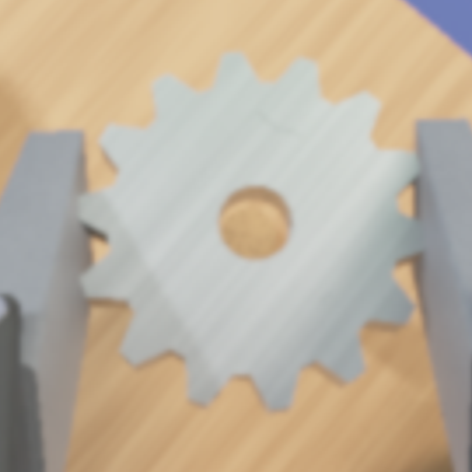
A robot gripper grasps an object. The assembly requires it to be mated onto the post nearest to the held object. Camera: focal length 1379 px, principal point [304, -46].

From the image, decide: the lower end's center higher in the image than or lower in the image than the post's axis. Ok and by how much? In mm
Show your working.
Lower end at [252, 236], post at [248, 237]
Gap along the axis ≈ 22.6 mm
Pushed straight on, it lands at [252, 239]
Its miss has a component of 2.2 px down in the image
Scale that way ≈ 7.68 px/mm
Offset = 2.2 / 7.68 = 0.3 mm
So: Lower, 0.3 mm

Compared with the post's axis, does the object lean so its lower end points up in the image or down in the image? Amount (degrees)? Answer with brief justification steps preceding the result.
Lower end at [252, 236]
10 mm back along its center line: [255, 220]
If it were straight, that would be at [252, 234]
The difference has a component of 14.2 px up in the image
At about 9.26 px/mm, that's 14.2 / 9.26 = 1.5 mm
Its tail end leans asin(1.5 / 10) = 9° that way, so its lower end points down in the image
So: Down, 9°
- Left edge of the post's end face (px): [219, 237]
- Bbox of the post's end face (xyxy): [219, 208, 276, 266]
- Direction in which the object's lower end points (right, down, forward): [-0.07, 0.37, 0.93]
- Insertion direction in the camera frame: [-0.04, 0.22, 0.98]
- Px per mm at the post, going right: 7.5
